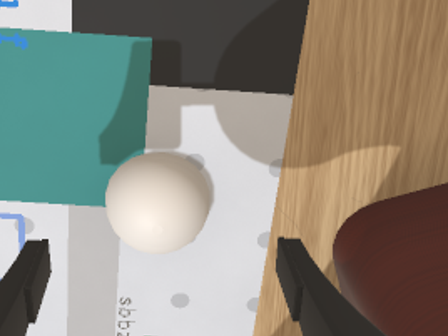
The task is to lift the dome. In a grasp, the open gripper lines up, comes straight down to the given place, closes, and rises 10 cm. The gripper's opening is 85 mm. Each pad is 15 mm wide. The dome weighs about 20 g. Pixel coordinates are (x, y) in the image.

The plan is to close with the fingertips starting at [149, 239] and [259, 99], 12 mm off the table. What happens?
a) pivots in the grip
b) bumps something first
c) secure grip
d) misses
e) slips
b
